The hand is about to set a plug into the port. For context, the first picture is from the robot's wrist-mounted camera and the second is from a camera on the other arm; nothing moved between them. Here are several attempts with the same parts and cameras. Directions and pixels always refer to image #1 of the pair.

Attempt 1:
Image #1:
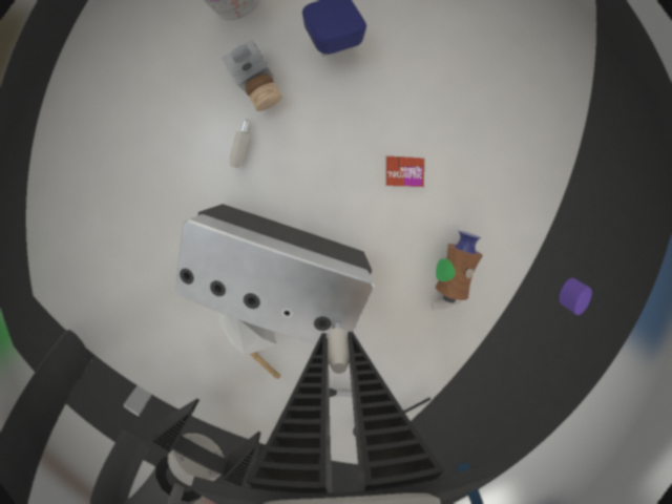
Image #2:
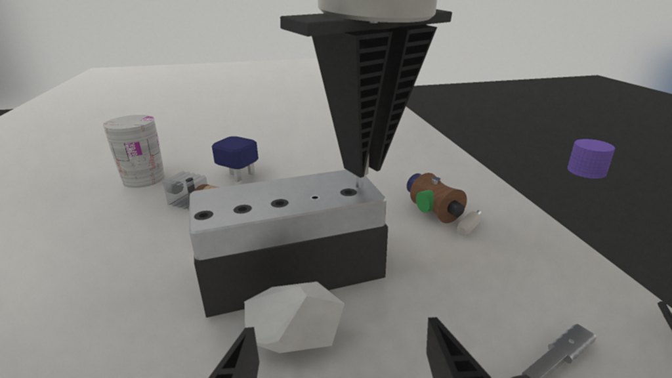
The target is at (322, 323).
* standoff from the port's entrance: 1.3 mm

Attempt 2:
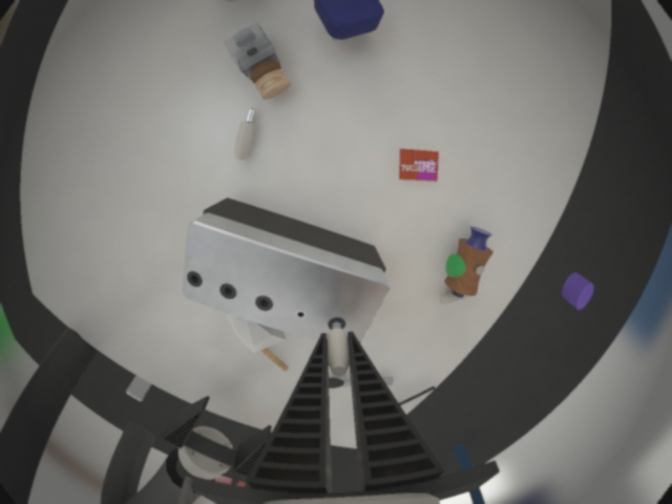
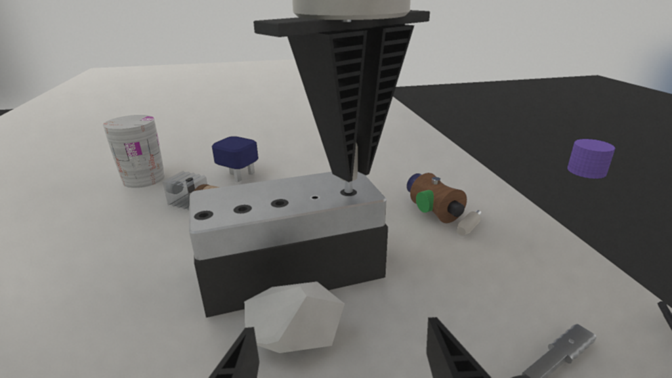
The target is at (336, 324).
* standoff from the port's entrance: 0.2 mm

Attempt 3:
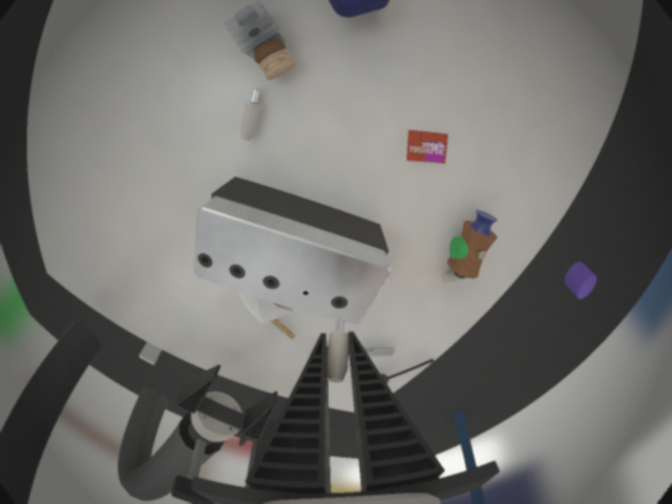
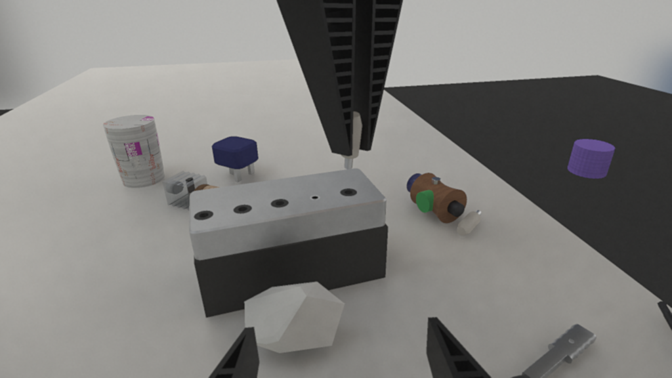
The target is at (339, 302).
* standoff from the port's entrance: 17.4 mm

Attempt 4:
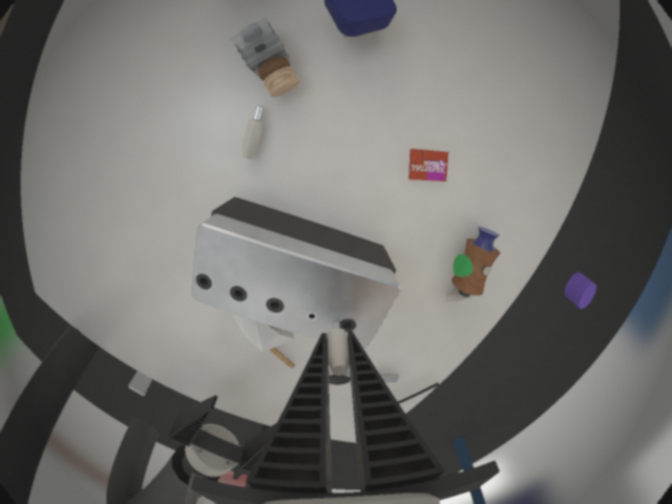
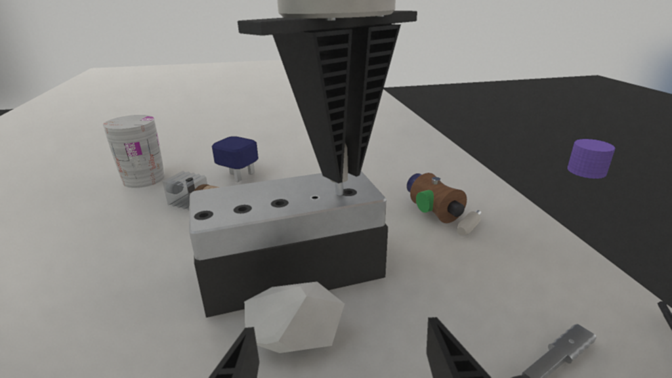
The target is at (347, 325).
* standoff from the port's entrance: 0.3 mm
